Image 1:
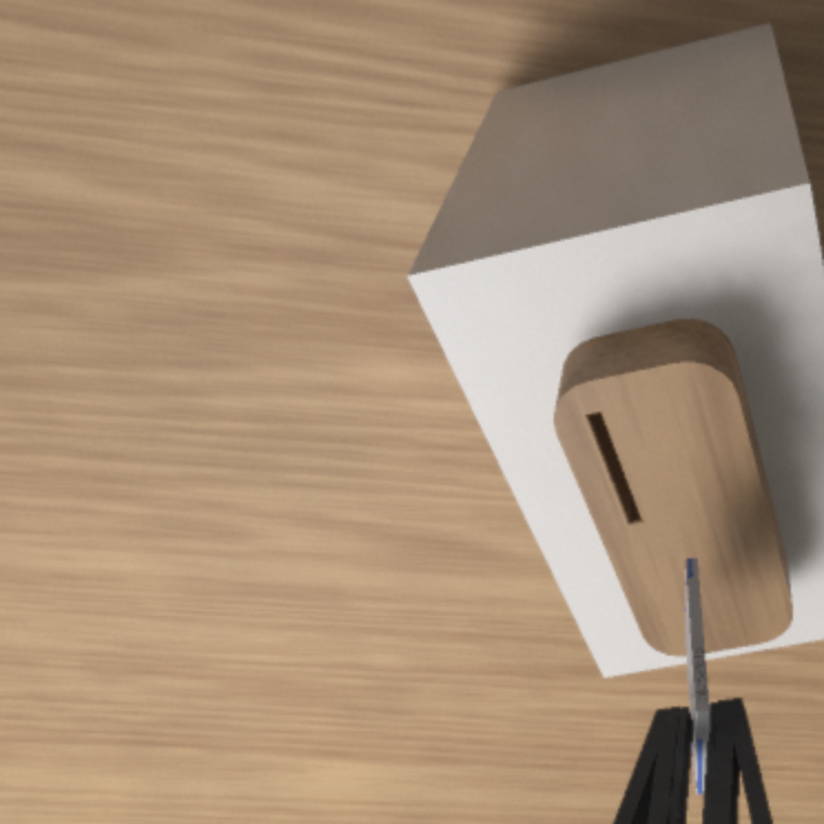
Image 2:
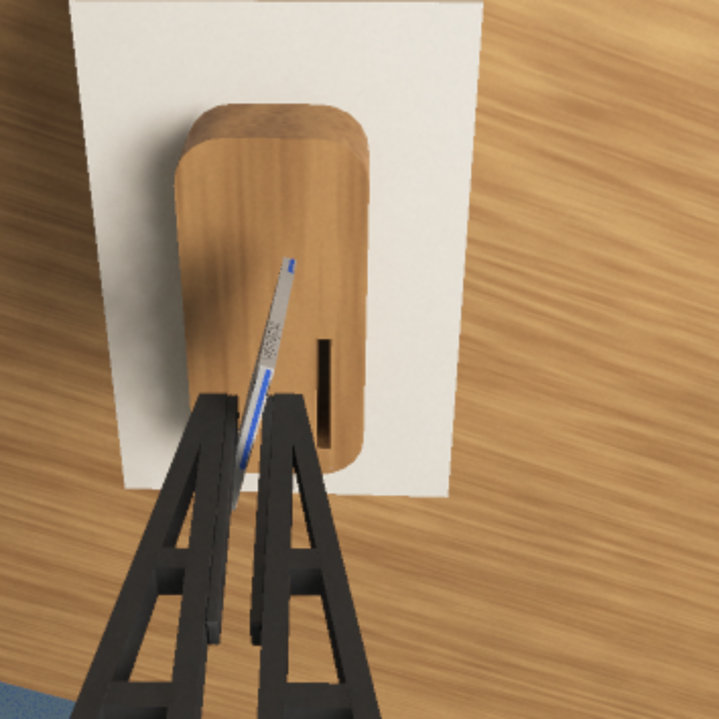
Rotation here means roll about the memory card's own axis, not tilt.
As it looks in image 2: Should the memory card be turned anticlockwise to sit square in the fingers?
yes
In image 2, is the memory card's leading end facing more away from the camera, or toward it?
away
